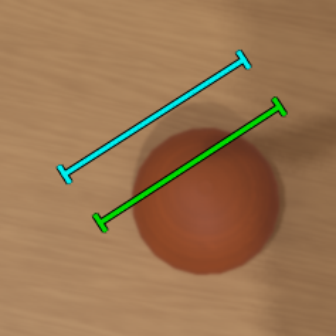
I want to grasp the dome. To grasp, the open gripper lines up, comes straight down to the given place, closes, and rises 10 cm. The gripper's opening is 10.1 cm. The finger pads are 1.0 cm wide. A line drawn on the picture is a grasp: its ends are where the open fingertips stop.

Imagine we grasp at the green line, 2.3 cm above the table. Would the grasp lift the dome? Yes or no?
No
